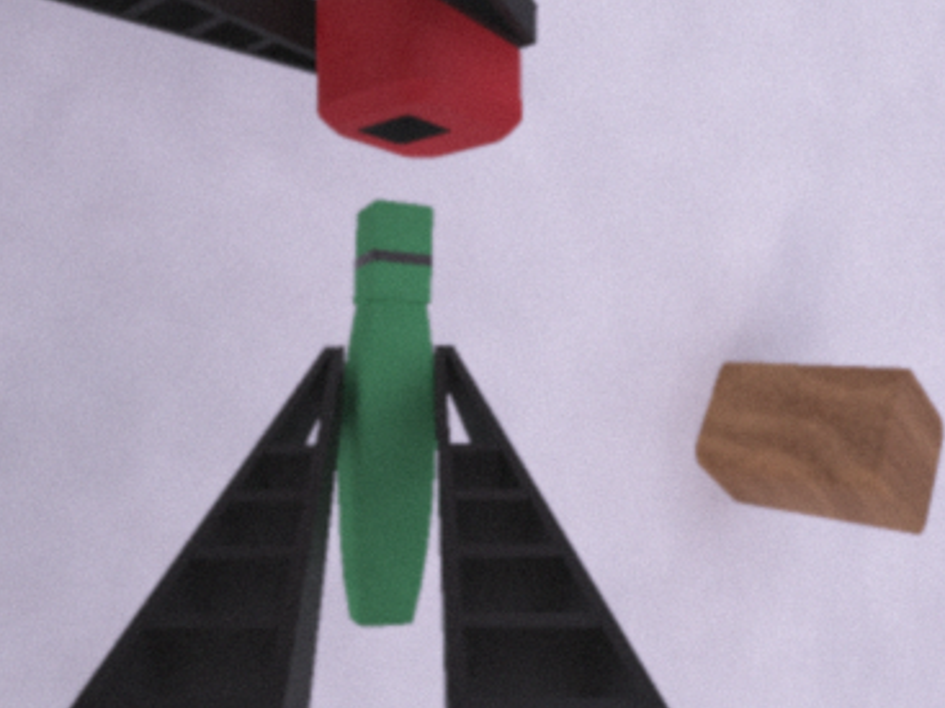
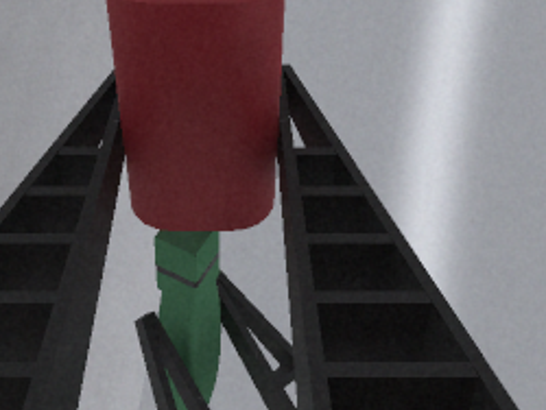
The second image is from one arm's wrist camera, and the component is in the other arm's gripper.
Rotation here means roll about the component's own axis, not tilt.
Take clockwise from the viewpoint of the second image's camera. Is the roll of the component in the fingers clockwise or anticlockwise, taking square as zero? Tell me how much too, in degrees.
22.4 degrees anticlockwise
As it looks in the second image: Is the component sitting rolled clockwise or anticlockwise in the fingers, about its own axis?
anticlockwise
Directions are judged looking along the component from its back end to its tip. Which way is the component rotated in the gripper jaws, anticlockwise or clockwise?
clockwise
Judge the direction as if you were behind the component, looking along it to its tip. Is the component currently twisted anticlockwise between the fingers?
no
